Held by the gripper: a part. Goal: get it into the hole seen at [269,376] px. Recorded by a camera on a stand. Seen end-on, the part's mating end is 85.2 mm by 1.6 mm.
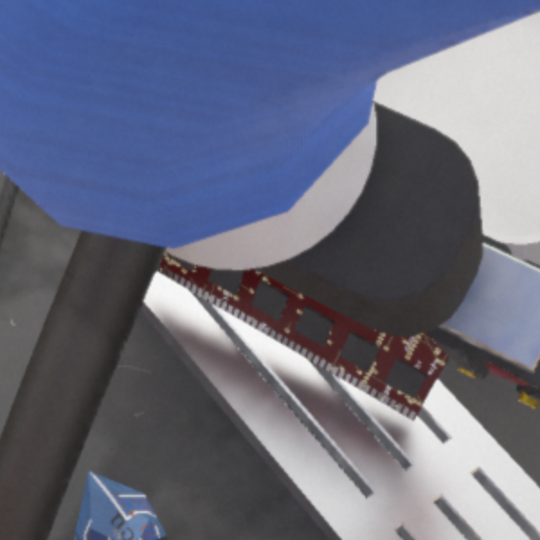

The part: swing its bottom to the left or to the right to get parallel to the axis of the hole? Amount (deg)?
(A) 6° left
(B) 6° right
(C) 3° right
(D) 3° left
B
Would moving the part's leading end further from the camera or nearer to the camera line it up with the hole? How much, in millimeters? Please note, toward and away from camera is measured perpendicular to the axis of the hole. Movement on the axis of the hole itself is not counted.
9 mm nearer
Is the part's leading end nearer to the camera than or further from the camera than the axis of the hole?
further
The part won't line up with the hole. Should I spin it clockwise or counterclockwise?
Spin it 22° clockwise.
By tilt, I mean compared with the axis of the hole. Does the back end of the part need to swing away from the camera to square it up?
No
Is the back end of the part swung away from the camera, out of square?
Yes
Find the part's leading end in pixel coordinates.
(280, 342)
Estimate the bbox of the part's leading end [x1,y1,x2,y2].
[157, 269, 409, 418]
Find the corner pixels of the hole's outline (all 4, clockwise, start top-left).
(177, 275), (184, 271), (371, 488), (364, 493)
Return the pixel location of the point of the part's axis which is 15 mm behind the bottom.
(292, 310)
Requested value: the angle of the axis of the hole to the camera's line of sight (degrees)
29
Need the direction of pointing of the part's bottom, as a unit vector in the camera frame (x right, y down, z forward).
[-0.16, 0.66, 0.73]
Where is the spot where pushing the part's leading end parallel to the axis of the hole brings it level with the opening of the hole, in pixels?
(278, 350)
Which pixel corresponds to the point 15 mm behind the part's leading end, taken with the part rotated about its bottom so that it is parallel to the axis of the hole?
(285, 314)
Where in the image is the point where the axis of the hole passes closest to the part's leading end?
(271, 368)
